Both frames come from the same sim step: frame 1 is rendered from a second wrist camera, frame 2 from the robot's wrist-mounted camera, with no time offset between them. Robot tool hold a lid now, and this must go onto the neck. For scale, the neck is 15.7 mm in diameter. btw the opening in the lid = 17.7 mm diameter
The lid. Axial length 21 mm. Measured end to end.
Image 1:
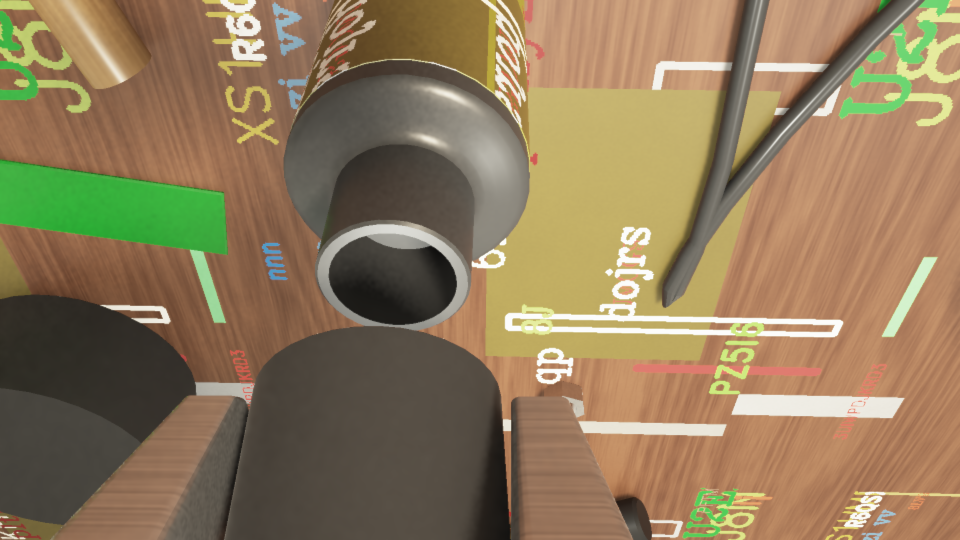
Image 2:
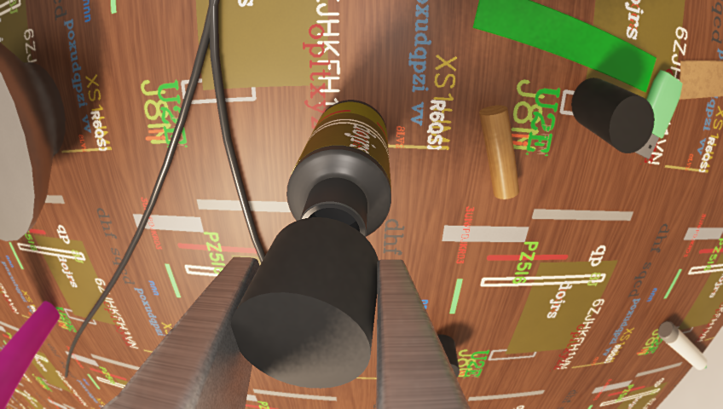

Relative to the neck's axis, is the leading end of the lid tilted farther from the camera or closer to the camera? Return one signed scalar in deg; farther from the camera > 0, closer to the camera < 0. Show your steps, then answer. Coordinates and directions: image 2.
If it were straight, the lid would be seen about 40° from end-on
It's seen about 38° from end-on
Its tail end leans 40 - 38 = 2° closer to the camera, so its leading end points farther from the camera
So: 2

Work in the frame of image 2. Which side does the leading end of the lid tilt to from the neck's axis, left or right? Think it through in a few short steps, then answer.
Leading end at [323, 265]
20 mm back along its center line: [300, 340]
If it were straight, that would be at [308, 344]
The difference has a component of 8.8 px left
At about 6.47 px/mm, that's 8.8 / 6.47 = 1.4 mm
Its tail end leans asin(1.4 / 20) = 4° that way, so its leading end points right
So: Right

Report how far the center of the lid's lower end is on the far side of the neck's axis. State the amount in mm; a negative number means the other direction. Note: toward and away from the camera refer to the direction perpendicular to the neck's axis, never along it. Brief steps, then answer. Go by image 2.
Image 2: leading end at [323, 265], neck at [331, 232]
Image 1: leading end at [378, 402], neck at [392, 281]
Let g be the gap along the axis, d the offset away from image 2's camera, and s the offset to the right in image 2
s ≈ -0.3 mm
In image 2 it looks 6.7 mm out along the axis: 0.56 g + 0.83 d = 6.7
In image 1 it looks 10.8 mm out along the axis: 0.71 g - 0.71 d - 0.02 s = 10.8
Solving: g = 13.9 mm, d = -1.3 mm
So: -1.3

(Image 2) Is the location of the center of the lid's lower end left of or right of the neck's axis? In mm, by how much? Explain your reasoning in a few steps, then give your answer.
Leading end at [323, 265], neck at [331, 232]
Gap along the axis ≈ 13.9 mm
Pushed straight on, it lands at [331, 227]
Its miss has a component of 1.4 px left
Scale that way ≈ 4.38 px/mm
Offset = 1.4 / 4.38 = 0.3 mm
So: Left, 0.3 mm

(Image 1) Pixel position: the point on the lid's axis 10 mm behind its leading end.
[372, 505]

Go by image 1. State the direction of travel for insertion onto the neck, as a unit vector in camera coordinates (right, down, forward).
[0.03, -0.70, 0.72]

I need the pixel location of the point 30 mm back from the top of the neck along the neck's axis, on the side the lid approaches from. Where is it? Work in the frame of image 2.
[313, 331]

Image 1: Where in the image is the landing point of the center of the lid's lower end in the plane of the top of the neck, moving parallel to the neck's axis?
[394, 291]
